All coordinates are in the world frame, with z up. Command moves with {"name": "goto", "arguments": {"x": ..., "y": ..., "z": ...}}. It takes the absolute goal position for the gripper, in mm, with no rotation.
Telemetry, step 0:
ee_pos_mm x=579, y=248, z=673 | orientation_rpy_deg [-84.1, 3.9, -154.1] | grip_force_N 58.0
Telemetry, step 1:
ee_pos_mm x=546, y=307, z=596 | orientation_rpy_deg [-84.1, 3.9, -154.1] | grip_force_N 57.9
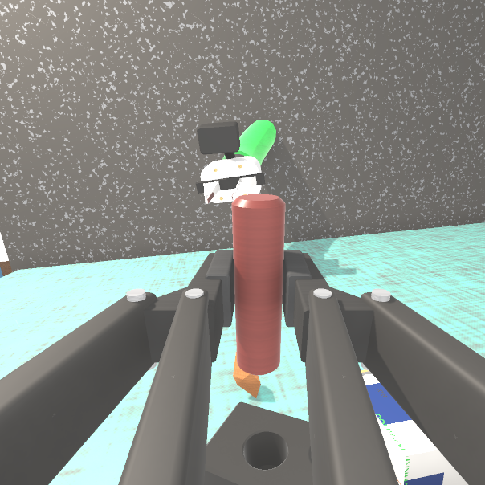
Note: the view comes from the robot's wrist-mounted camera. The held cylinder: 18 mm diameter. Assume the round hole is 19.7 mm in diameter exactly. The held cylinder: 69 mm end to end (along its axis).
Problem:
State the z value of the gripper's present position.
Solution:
596 mm

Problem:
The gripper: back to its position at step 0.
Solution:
{"name": "goto", "arguments": {"x": 579, "y": 248, "z": 673}}

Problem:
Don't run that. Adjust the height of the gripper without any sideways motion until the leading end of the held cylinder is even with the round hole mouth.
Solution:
{"name": "goto", "arguments": {"x": 546, "y": 307, "z": 556}}
